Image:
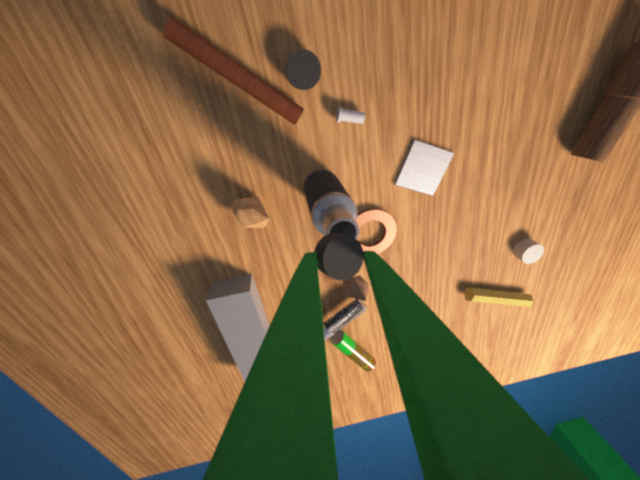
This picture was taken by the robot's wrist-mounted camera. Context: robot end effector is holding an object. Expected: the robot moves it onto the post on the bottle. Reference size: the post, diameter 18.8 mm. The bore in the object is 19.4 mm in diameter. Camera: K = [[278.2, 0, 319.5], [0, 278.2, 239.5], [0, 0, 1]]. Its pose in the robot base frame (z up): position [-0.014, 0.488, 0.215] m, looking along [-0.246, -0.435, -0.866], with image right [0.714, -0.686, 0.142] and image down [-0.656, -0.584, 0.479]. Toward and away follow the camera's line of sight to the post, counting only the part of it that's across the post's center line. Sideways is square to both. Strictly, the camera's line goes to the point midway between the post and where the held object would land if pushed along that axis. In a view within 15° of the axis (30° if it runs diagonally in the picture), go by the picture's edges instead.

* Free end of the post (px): (343,233)
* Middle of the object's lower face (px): (333,254)
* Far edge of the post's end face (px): (348,246)
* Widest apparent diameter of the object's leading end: 43 px
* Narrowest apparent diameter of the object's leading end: 38 px
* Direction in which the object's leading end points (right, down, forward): [-0.40, -0.12, 0.91]
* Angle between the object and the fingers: 32.9°
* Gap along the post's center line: 13.3 mm
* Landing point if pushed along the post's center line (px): (328,241)

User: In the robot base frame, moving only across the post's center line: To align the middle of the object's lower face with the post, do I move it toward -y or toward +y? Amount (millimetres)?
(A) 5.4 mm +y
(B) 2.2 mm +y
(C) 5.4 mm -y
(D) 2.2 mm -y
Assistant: D

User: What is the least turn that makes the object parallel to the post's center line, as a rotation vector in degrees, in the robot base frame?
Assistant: [3, -26, 0]

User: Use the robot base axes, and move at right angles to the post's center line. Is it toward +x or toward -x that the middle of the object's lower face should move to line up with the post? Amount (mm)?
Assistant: 8.7 mm +x

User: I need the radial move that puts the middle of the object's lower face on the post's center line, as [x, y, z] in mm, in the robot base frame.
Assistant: [8.7, -2.2, 0.0]

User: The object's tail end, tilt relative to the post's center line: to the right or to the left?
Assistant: Right

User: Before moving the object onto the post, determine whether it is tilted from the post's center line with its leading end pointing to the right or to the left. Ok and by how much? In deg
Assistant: 22.4° left

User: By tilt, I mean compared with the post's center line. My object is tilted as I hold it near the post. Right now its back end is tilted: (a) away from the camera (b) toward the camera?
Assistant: b

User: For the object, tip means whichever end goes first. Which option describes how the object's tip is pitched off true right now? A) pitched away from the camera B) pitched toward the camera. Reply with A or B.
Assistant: A
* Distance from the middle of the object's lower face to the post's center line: 9.0 mm
